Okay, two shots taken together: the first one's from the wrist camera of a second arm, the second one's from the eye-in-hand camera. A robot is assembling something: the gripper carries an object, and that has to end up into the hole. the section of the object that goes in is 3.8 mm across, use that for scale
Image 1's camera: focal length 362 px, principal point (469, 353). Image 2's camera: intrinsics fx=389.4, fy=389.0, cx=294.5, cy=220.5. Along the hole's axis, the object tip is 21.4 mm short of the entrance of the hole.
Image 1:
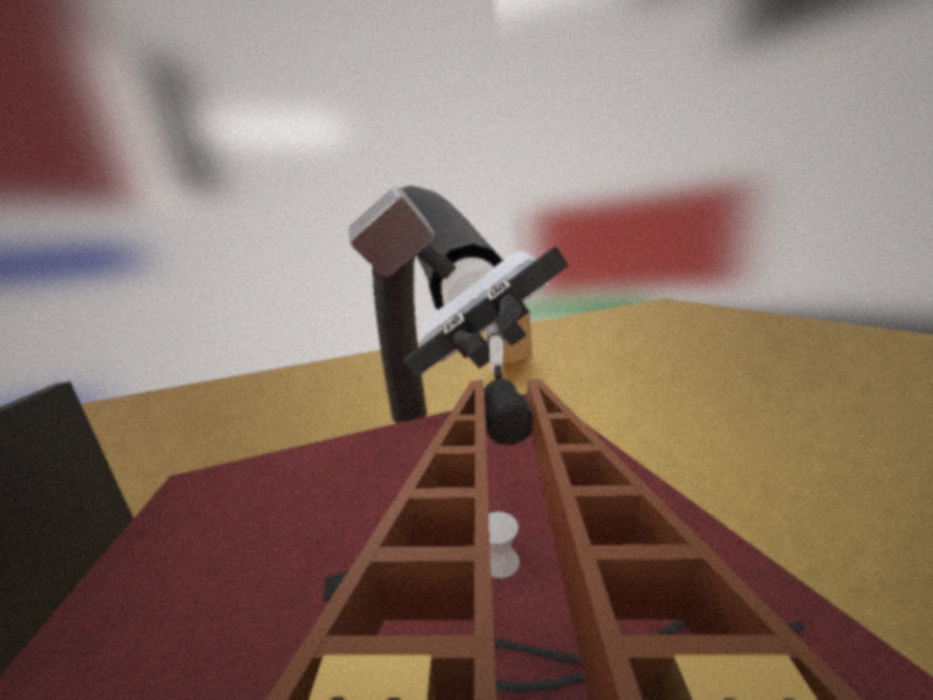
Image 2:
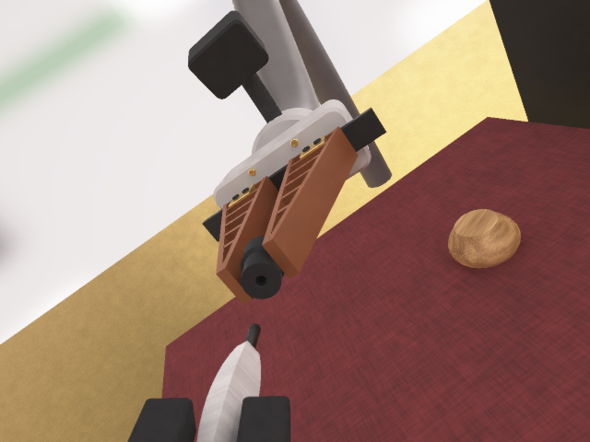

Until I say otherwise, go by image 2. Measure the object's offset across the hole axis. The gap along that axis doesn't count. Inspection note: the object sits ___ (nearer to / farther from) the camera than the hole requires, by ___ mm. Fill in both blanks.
Farther from, 4.9 mm
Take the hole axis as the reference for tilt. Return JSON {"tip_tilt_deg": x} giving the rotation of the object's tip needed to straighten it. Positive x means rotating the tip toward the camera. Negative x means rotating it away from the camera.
{"tip_tilt_deg": -5}
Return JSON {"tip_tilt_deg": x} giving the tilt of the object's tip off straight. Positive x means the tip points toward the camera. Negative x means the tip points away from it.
{"tip_tilt_deg": 5}
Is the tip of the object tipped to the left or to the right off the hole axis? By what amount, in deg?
6 degrees right
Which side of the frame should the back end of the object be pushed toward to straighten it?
Right
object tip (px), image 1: (498, 377)
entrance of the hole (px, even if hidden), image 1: (499, 394)
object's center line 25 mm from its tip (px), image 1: (496, 355)
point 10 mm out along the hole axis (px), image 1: (495, 382)
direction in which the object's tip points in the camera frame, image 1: [-0.04, 0.42, -0.91]
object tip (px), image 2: (255, 328)
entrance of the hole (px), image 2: (261, 281)
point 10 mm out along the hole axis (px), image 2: (259, 295)
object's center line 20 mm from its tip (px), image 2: (240, 376)
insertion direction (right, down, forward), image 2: [-0.01, -0.34, 0.94]
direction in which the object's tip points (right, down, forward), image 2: [0.11, -0.40, 0.91]
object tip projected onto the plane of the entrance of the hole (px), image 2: (260, 293)
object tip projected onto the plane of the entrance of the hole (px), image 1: (507, 401)
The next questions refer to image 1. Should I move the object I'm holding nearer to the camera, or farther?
I should move it nearer.
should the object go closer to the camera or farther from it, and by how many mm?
closer to the camera, 4.5 mm
